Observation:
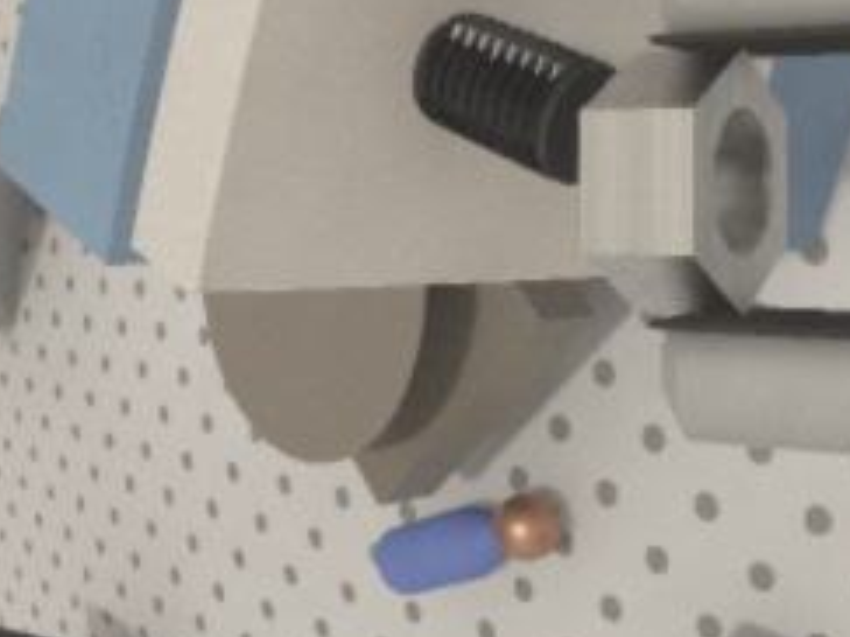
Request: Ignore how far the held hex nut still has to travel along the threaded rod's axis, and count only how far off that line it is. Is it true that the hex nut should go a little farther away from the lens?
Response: Yes
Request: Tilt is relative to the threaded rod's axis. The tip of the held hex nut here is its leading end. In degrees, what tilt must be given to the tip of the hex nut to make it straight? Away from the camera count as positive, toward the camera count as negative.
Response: +6°
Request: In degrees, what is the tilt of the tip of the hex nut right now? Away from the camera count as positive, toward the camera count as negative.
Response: -6°
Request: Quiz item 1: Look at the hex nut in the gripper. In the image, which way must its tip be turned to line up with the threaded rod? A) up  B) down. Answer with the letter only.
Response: A
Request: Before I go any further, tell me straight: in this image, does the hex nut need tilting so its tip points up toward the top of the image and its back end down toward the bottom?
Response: Yes
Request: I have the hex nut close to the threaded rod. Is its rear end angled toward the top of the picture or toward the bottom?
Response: Top
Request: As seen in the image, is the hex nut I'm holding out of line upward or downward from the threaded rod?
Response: downward
